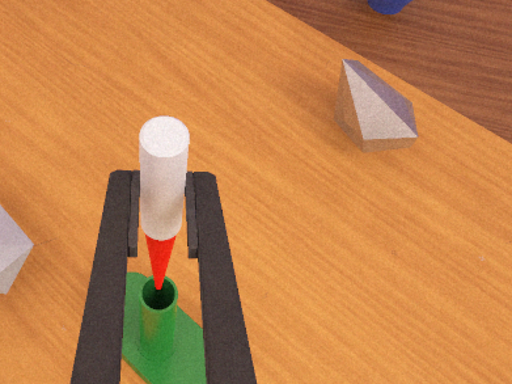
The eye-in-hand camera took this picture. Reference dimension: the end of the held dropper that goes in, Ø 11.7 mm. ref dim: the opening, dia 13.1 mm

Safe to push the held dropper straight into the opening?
Yes. It's lined up and straight, so push it straight in.
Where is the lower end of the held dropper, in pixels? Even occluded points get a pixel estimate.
[158, 286]
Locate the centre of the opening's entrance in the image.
[158, 293]
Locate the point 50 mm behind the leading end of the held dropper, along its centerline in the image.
[160, 228]
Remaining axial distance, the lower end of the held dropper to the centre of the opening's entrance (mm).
7 mm
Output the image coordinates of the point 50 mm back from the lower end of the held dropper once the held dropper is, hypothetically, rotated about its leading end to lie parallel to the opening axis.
[160, 228]
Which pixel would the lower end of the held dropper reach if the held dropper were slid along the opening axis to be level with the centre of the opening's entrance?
[158, 293]
